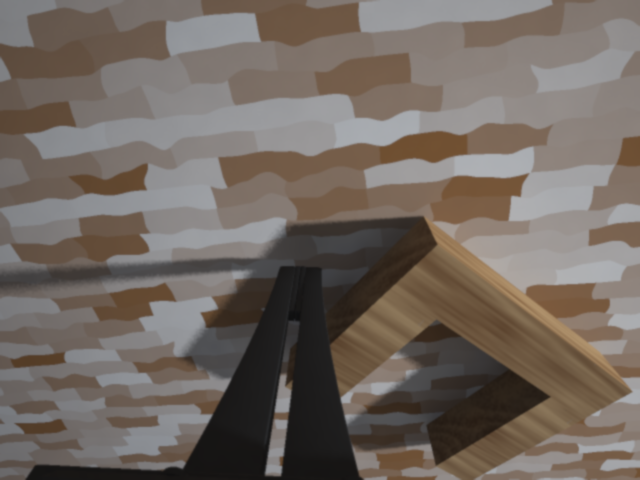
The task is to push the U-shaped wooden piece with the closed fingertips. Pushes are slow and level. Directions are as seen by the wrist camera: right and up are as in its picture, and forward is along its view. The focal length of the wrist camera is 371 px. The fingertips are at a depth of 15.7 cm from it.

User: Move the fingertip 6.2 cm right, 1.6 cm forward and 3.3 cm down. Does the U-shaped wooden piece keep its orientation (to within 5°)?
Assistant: Yes.

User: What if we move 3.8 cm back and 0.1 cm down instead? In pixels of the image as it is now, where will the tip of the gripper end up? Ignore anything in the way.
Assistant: [295, 284]

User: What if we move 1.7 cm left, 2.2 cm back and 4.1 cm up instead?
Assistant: [250, 161]

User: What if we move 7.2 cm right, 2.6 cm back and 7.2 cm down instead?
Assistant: [501, 479]
